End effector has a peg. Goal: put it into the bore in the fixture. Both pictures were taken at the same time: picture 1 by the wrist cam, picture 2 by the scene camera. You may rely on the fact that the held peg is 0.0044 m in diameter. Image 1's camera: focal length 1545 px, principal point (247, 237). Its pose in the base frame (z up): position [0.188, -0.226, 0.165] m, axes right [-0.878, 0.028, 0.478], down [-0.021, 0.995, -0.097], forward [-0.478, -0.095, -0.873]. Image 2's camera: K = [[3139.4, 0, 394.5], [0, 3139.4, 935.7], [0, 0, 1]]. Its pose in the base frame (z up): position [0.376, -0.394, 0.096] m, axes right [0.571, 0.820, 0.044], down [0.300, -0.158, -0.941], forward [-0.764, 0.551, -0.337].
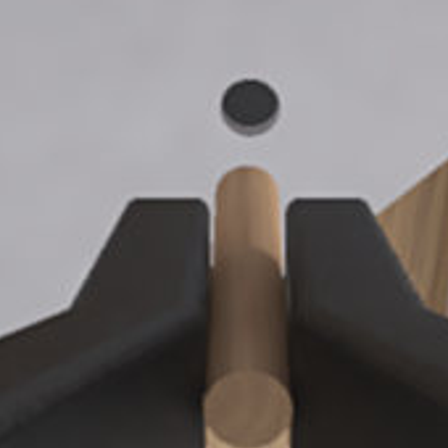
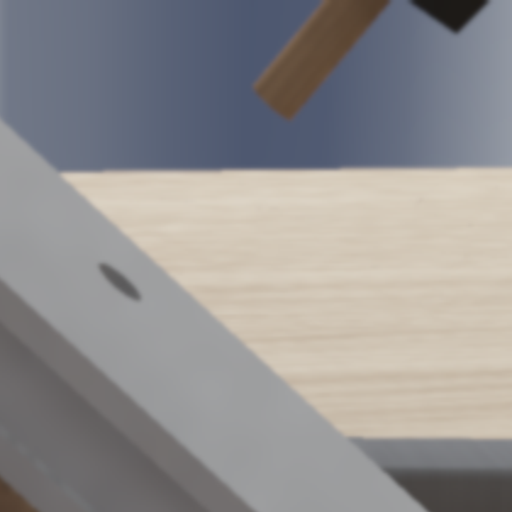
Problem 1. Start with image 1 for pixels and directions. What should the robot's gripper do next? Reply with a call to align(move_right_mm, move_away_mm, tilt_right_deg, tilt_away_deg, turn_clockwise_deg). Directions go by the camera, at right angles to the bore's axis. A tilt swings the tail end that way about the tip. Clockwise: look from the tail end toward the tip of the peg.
align(0.2, 0.0, 0, 0, 0)
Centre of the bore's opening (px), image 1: (250, 107)
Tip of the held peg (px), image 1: (247, 195)
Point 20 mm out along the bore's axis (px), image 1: (250, 189)
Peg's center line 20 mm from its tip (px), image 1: (247, 314)
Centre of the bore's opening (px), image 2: (120, 282)
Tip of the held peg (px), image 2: (272, 102)
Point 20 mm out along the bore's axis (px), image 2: (261, 113)
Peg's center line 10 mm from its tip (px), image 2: (345, 15)
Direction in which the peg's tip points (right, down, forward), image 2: [-0.65, 0.67, 0.35]
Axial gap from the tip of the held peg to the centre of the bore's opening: 21 mm
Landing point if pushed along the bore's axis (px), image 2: (121, 283)
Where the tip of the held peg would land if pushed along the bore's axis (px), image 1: (247, 107)
